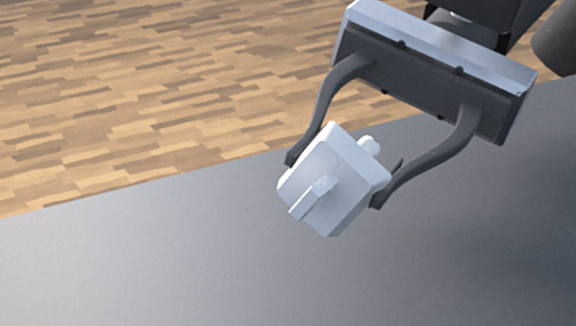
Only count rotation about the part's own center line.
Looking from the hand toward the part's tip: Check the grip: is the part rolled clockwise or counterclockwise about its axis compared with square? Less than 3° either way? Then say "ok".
counterclockwise
